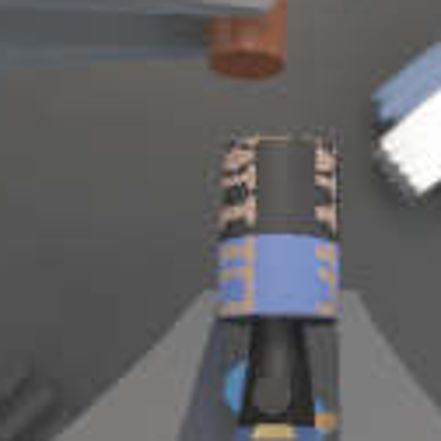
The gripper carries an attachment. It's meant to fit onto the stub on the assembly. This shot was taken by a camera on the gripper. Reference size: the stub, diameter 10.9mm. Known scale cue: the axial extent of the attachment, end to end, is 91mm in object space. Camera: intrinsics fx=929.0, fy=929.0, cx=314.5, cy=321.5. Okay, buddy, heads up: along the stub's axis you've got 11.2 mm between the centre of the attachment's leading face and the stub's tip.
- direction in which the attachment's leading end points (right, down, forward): [0.01, -0.99, 0.13]
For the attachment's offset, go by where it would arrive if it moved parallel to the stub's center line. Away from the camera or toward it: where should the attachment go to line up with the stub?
Toward it
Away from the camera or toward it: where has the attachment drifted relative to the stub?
Away from it
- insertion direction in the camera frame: [0.01, -0.99, 0.12]
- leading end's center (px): x=280, y=154
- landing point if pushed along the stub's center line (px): x=280, y=79
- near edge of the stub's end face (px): x=246, y=49
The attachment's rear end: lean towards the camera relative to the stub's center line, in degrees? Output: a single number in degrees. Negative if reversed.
1
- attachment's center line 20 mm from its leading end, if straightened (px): x=278, y=291
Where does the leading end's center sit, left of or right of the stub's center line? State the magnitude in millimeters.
4.9 mm right
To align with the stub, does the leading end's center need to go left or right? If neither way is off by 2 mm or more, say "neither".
left
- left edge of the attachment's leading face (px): x=221, y=152
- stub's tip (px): x=246, y=65
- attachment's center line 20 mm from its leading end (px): x=278, y=291
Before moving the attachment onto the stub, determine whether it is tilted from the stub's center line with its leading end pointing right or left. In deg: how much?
0 degrees
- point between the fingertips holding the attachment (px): x=281, y=330
